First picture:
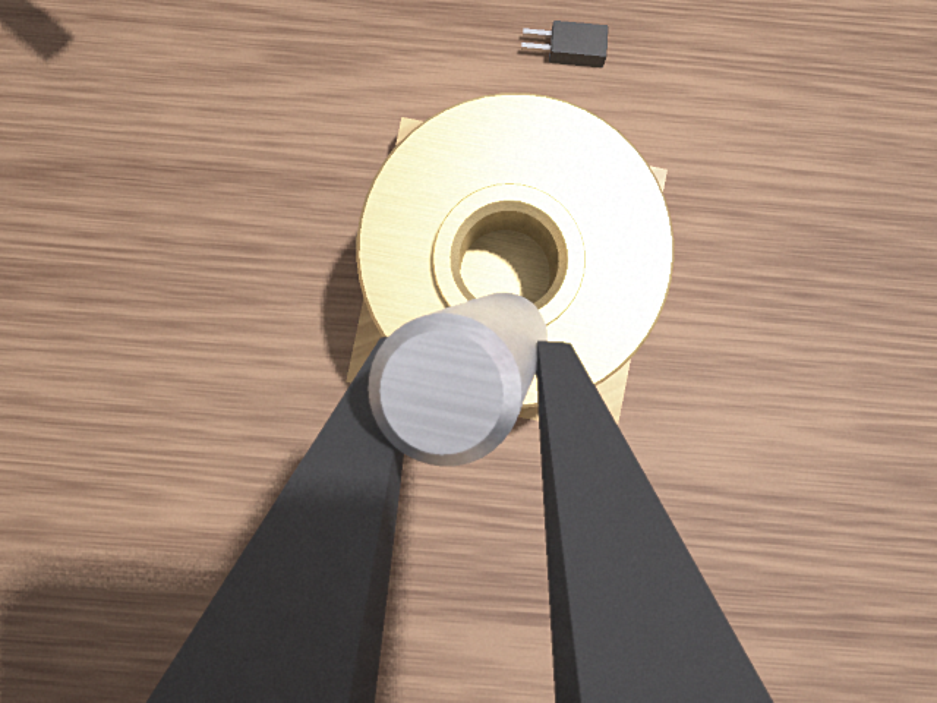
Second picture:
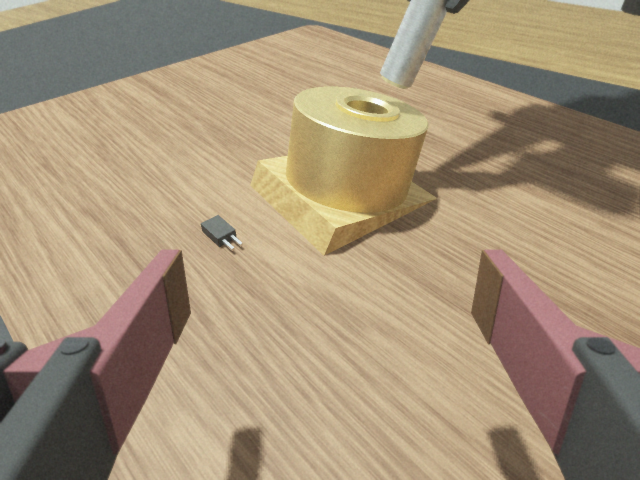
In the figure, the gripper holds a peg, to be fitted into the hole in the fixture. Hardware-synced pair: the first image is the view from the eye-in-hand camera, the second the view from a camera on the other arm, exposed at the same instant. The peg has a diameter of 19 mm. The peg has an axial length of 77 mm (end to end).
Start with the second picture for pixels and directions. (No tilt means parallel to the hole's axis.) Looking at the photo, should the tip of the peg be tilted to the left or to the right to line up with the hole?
To the right.
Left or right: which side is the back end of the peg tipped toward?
Right
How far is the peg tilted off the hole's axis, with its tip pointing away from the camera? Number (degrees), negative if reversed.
-4
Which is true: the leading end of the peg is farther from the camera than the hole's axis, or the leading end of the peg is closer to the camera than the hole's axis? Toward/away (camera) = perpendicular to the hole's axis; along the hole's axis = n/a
farther
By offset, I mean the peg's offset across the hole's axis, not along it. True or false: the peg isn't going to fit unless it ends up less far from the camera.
True
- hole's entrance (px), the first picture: x=509, y=258
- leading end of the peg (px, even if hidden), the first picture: x=503, y=336
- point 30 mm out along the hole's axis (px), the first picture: x=516, y=232
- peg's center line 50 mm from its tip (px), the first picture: x=471, y=365
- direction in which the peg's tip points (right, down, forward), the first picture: [0.14, -0.11, 0.98]
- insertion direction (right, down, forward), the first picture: [0.01, 0.05, 1.00]
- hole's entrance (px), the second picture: x=368, y=104
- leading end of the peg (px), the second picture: x=394, y=82
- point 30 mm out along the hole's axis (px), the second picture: x=381, y=45
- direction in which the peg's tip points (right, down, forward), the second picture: [-0.35, 0.77, 0.53]
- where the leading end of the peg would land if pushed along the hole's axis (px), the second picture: x=389, y=100
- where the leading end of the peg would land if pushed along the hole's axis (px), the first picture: x=502, y=339
